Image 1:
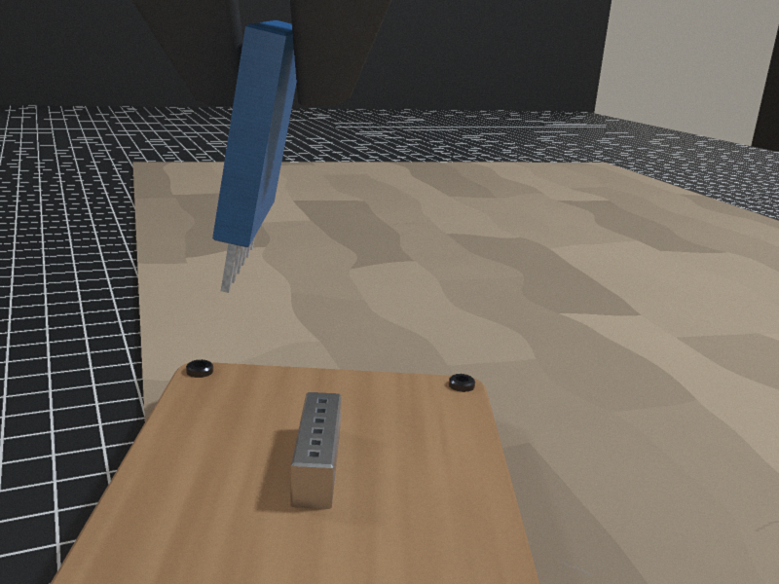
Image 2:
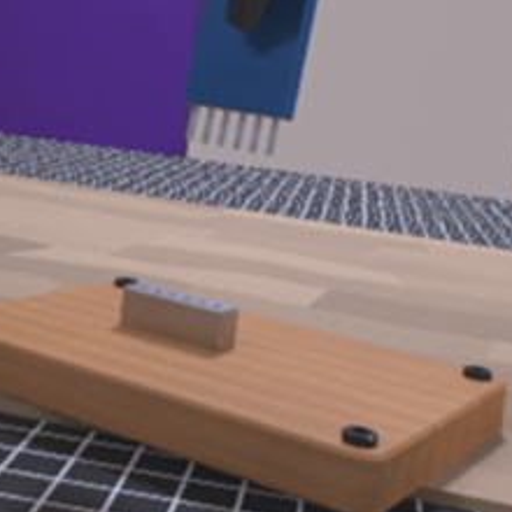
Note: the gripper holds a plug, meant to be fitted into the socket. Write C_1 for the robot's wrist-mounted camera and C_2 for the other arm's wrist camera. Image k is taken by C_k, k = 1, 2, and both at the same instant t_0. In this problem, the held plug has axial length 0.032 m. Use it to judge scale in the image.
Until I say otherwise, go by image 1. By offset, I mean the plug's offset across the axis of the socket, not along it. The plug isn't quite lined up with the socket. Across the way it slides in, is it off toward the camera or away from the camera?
toward
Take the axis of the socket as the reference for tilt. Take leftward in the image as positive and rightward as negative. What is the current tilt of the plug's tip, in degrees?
9°
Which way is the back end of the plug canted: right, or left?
It's canted right.
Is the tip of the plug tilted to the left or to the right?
The tip is tilted to the left.
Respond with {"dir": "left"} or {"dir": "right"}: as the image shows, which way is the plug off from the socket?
{"dir": "left"}
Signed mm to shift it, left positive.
-12.5 mm
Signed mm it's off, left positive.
12.5 mm
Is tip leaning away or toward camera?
away
